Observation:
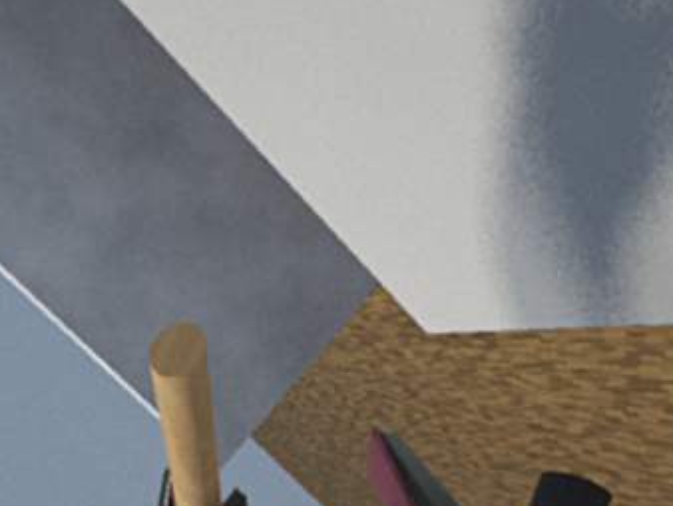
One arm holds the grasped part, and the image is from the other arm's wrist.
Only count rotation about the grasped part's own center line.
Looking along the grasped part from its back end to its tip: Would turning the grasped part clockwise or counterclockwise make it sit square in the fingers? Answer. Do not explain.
counterclockwise
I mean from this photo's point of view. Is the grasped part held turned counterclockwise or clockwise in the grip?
counterclockwise
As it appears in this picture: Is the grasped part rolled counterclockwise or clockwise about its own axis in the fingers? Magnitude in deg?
counterclockwise, 18.0°
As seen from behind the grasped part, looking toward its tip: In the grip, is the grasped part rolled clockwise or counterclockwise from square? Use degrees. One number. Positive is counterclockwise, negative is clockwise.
-18.0
